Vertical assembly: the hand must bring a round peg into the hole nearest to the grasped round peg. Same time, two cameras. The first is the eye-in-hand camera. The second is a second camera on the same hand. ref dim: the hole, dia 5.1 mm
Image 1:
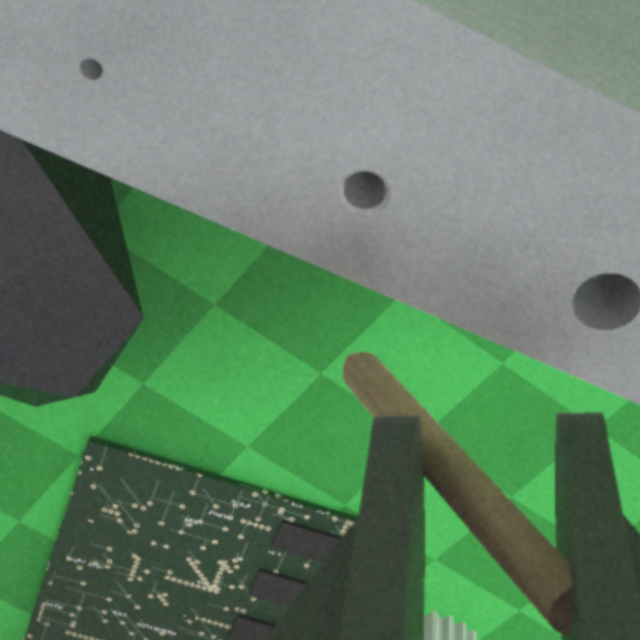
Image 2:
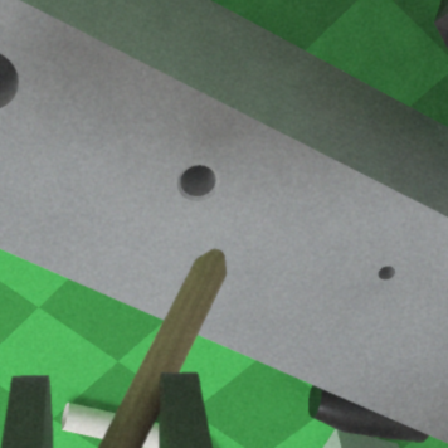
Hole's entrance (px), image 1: (364, 192)
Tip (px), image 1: (353, 361)
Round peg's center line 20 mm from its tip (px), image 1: (425, 442)
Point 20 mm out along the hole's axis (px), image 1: (353, 289)
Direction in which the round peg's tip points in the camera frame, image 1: [-0.38, -0.40, 0.83]
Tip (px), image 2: (217, 254)
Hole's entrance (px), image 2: (198, 182)
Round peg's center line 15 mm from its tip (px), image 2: (172, 343)
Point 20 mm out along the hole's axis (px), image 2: (210, 260)
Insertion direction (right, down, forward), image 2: [0.02, -0.64, 0.77]
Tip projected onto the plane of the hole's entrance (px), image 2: (199, 151)
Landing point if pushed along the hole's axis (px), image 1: (367, 228)
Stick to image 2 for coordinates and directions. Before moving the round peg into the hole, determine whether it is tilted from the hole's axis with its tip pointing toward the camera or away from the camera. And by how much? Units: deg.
8.0° toward
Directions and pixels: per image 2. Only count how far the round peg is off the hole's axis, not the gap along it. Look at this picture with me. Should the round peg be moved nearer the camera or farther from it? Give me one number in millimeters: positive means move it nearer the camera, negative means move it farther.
-4.9 mm
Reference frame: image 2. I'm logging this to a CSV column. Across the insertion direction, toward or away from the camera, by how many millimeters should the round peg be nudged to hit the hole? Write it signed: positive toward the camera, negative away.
-4.9
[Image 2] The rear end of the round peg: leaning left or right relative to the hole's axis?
Left
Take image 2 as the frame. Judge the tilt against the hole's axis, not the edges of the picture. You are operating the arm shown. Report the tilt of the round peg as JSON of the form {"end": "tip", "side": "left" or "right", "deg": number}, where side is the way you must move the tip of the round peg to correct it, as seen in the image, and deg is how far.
{"end": "tip", "side": "left", "deg": 26.0}
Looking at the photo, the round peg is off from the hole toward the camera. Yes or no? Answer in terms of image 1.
No
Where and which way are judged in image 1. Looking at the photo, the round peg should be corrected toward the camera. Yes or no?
Yes
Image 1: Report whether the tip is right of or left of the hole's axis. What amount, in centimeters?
0.08 cm right
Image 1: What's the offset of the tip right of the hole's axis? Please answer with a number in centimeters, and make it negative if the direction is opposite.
0.08
